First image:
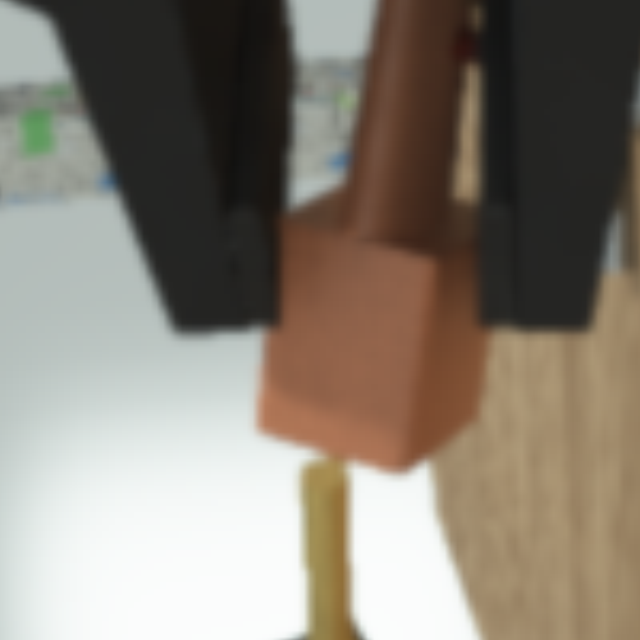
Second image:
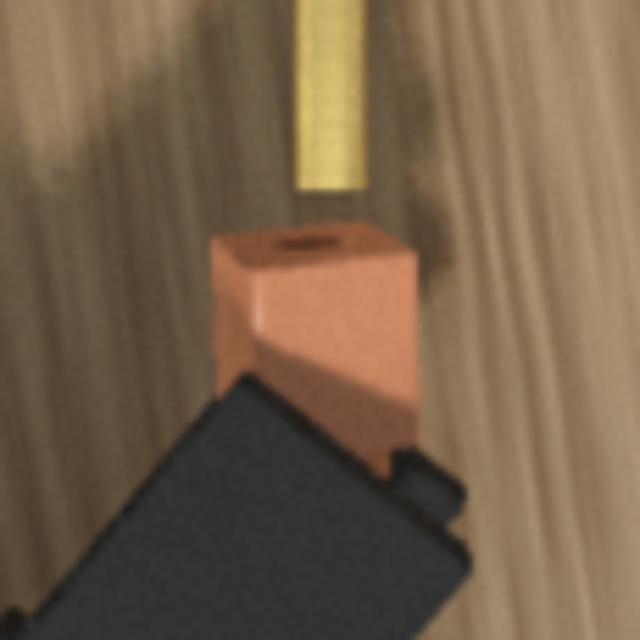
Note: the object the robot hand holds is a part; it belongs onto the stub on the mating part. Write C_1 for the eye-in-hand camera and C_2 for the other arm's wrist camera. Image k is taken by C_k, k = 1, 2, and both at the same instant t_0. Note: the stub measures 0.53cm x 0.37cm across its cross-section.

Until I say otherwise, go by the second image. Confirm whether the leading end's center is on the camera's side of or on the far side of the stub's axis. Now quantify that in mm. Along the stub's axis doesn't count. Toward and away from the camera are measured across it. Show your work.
The second image: leading end at (311, 243), stub at (331, 188)
The first image: leading end at (368, 425), stub at (324, 472)
Let g be the gap along the axis, d the offset away from the second image's camera, and s the offset to the right in the second image
s ≈ -1.5 mm
In the second image it looks 4.3 mm out along the axis: 1.0 g - 0.06 d = 4.3
In the first image it looks 3.3 mm across the axis (right is positive): 0.99 d + 0.15 s = 3.3
Solving: g = 4.5 mm, d = 3.6 mm
Final answer: Far side, 3.6 mm

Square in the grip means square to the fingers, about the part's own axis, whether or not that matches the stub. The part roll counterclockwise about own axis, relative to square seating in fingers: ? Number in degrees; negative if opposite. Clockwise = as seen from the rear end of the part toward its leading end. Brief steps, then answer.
Across its leading end, its midline runs from (228, 251) to (392, 234)
Square in the fingers, that would run from (225, 243) to (398, 242)
So it's rolled about 22° clockwise
Final answer: -22

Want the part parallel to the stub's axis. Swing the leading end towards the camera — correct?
No

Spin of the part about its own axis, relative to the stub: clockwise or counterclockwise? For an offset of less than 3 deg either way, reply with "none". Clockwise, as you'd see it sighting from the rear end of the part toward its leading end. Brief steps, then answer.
Across its leading end, its midline runs from (228, 251) to (392, 234)
Matched to the stub, that would run from (225, 243) to (398, 242)
So it's rolled about 22° clockwise
Final answer: Clockwise
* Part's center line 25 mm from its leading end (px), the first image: (414, 84)
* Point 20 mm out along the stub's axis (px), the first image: (314, 210)
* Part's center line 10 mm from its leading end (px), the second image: (315, 364)
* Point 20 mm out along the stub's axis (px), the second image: (332, 445)
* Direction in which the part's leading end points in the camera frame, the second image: [-0.01, -0.99, -0.16]
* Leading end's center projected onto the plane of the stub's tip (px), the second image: (311, 185)
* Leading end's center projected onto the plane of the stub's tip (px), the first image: (370, 483)
